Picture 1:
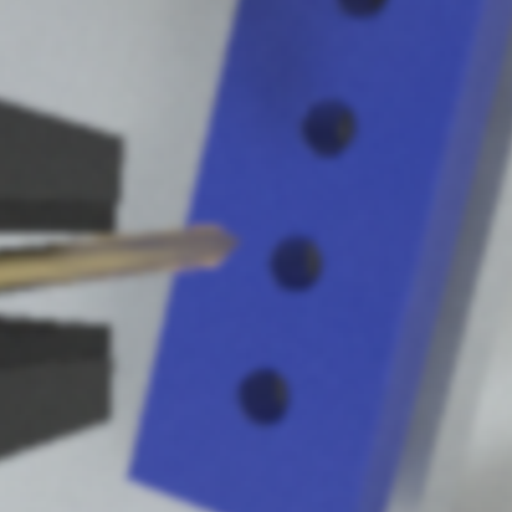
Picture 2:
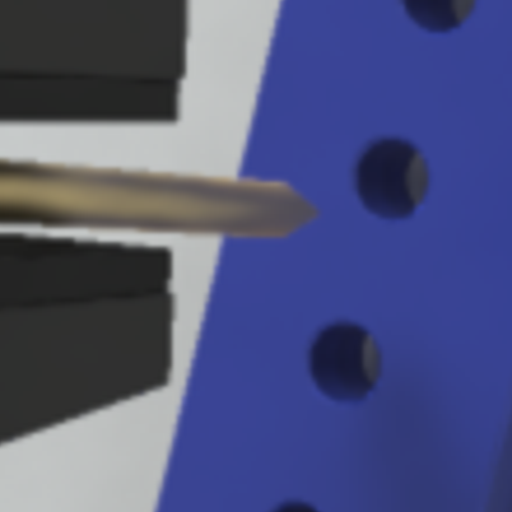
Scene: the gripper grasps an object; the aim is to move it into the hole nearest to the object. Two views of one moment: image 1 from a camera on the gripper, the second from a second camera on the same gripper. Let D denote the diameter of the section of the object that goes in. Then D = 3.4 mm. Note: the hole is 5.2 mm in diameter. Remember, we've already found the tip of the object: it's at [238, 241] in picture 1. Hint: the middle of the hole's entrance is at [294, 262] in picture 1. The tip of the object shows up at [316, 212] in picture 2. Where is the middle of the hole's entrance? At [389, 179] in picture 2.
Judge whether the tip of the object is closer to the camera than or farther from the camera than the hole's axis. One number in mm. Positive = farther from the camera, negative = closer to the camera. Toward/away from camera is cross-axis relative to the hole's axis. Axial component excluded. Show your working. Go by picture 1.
Picture 1: tip at [238, 241], hole at [294, 262]
Picture 2: tip at [316, 212], hole at [389, 179]
Let g be the gap along the axis, d the offset away from picture 1's camera, and s the offset downward in picture 1
s ≈ -2.0 mm
In picture 1 it looks 4.6 mm out along the axis: 0.44 g + 0.9 d + 0.01 s = 4.6
In picture 2 it looks 4.4 mm out along the axis: 0.45 g - 0.89 d + 0.03 s = 4.4
Solving: g = 10.2 mm, d = 0.1 mm
Answer: 0.1

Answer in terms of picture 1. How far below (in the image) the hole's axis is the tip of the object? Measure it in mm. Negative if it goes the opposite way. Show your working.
Tip at [238, 241], hole at [294, 262]
Gap along the axis ≈ 10.3 mm
Pushed straight in, it lands at [291, 239]
Its miss has a component of 23.0 px up in the image
Scale that way ≈ 11.24 px/mm
Offset = 23.0 / 11.24 = 2.0 mm
Answer: -2.0

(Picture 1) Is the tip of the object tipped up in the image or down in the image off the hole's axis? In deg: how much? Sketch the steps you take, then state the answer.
Tip at [238, 241]
30 mm back along its center line: [45, 265]
If it were straight, that would be at [44, 248]
The difference has a component of 17.1 px down in the image
At about 13.86 px/mm, that's 17.1 / 13.86 = 1.2 mm
Its rear end leans asin(1.2 / 30) = 2° that way, so its tip points up in the image
Answer: 2° up
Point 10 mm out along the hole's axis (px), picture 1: [242, 265]
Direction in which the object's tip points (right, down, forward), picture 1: [0.57, -0.06, 0.82]
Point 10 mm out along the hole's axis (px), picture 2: [314, 179]
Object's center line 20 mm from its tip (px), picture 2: [143, 201]
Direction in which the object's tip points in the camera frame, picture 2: [0.57, 0.06, 0.82]
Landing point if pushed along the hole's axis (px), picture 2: [392, 211]

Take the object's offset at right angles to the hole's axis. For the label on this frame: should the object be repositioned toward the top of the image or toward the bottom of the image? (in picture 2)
Top

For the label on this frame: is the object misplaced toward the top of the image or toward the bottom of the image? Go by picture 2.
Bottom
